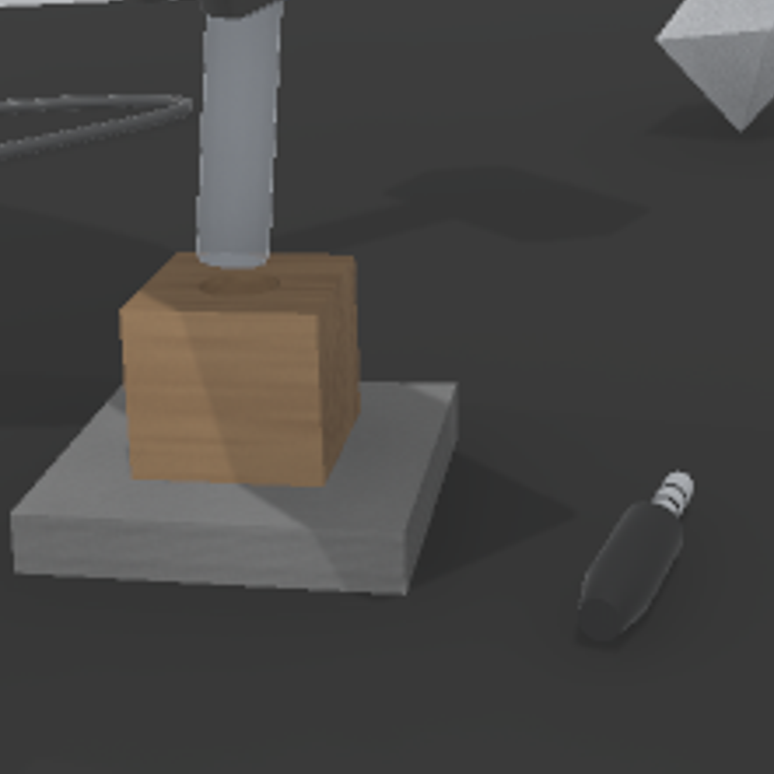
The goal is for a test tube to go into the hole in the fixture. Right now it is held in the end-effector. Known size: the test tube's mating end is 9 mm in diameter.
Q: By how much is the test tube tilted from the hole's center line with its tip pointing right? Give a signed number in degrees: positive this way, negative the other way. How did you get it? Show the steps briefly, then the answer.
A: Tip at (232, 260)
20 mm back along its center line: (239, 100)
If it were straight, that would be at (223, 101)
The difference has a component of 16.2 px right
At about 8.25 px/mm, that's 16.2 / 8.25 = 2.0 mm
Its top leans asin(2.0 / 20) = 6° that way, so its tip points left
Final answer: -6
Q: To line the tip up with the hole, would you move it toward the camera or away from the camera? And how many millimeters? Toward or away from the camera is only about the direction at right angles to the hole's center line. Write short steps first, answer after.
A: Tip at (232, 260), hole at (239, 284)
Gap along the axis ≈ 2.6 mm
Pushed straight in, it lands at (233, 280)
Its miss has a component of 4.0 px away from the camera
Scale that way ≈ 2.34 px/mm
Offset = 4.0 / 2.34 = 1.7 mm
Final answer: 1.7 mm toward
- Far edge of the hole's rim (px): (238, 272)
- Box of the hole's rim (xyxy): [198, 272, 280, 296]
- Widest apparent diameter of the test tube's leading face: 65 px
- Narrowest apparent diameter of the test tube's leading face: 15 px
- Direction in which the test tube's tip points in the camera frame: [-0.05, 0.99, 0.16]
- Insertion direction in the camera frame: [0.04, 0.98, 0.21]
